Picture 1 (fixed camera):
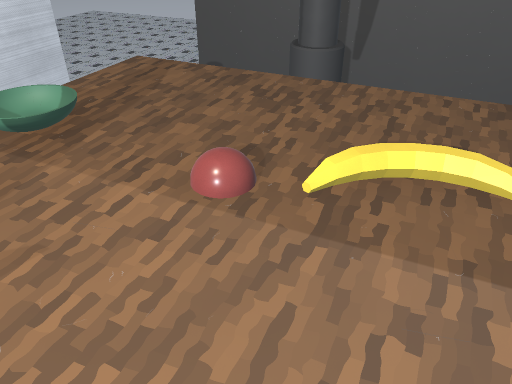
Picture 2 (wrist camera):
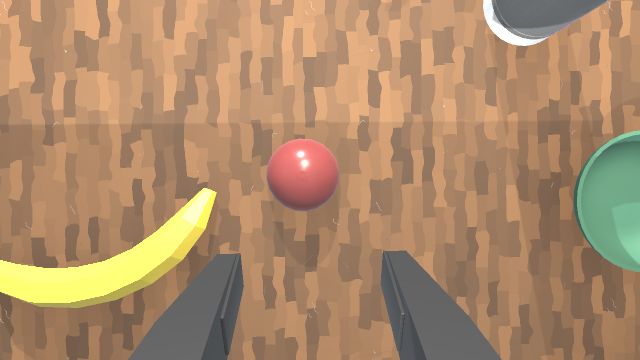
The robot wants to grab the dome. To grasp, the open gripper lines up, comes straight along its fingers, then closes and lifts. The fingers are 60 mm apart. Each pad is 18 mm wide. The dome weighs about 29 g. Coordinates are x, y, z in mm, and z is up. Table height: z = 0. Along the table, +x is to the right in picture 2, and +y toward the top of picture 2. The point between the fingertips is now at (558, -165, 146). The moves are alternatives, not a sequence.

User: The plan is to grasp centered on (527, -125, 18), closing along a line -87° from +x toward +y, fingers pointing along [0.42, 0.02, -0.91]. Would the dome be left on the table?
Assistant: Yes

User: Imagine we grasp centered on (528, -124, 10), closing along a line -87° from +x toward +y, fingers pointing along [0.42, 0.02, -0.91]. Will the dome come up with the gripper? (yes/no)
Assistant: no

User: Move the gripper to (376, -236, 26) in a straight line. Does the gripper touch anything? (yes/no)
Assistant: no
